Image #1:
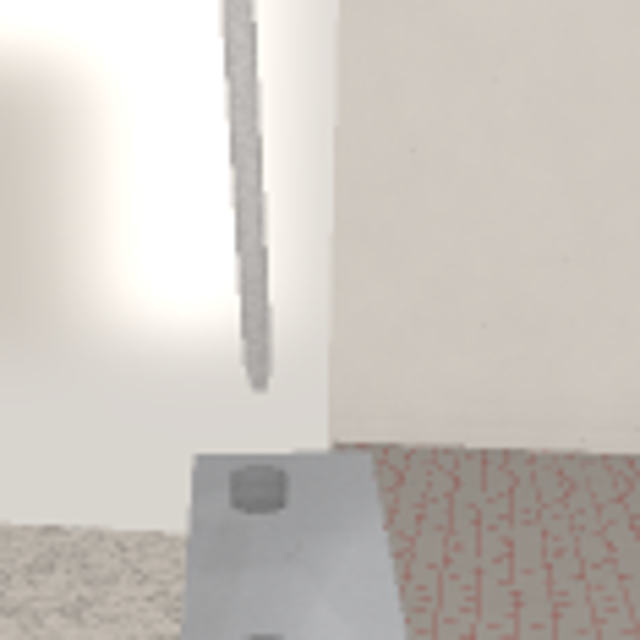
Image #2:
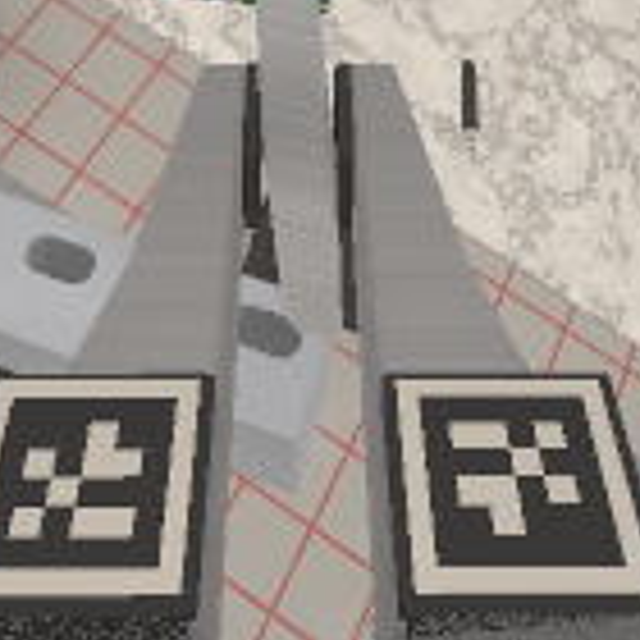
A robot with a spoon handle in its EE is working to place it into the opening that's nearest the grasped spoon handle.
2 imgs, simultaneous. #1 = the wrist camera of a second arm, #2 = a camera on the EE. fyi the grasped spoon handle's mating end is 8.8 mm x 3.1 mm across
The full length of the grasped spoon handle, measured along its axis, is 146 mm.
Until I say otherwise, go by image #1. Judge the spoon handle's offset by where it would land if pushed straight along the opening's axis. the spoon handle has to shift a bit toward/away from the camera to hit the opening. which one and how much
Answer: toward, 8.1 mm
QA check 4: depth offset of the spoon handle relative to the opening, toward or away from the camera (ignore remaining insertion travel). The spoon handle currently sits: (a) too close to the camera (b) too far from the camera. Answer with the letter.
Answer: b
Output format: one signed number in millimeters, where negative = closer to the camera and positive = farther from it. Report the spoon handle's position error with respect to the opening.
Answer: 8.1
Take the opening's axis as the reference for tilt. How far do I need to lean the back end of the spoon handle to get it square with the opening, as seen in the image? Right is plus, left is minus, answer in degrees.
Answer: 2.2°
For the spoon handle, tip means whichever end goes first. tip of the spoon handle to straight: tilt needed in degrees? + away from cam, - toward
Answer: -3.5°
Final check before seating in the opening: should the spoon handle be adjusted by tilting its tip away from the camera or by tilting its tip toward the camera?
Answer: It should be adjusted by tilting its tip 3.5° toward the camera.
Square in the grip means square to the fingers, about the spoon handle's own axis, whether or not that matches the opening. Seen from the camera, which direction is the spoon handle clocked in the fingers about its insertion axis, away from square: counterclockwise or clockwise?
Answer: clockwise
